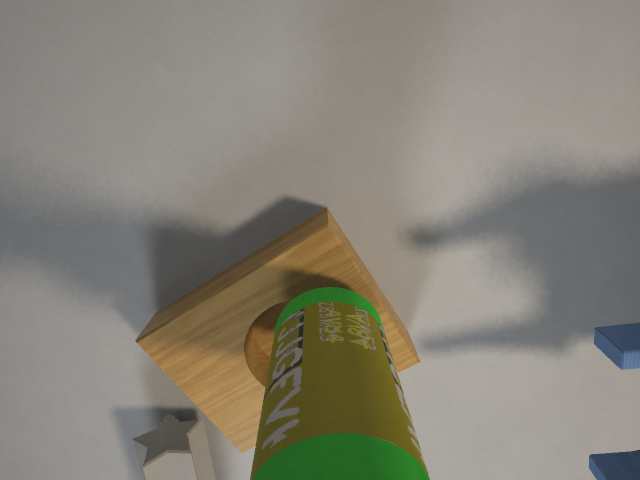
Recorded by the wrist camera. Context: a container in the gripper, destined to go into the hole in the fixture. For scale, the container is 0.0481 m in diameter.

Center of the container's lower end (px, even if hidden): (329, 333)
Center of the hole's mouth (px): (303, 351)
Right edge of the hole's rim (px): (362, 350)
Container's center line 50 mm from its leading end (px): (334, 419)
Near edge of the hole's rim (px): (302, 298)
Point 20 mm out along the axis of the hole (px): (302, 379)
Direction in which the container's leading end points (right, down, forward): [-0.02, -0.34, 0.94]
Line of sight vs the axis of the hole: 36°
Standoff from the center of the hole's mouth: 7.0 mm
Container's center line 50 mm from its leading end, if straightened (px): (334, 419)
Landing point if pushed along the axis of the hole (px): (328, 324)
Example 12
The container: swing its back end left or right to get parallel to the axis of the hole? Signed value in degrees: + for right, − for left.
0
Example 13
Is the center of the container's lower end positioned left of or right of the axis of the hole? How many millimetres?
Right, 11.8 mm
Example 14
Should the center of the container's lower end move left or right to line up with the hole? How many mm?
Left, 11.8 mm
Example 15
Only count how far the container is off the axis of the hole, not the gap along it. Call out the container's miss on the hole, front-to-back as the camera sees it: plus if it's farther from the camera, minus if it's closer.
-14.6 mm
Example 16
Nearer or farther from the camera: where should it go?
farther
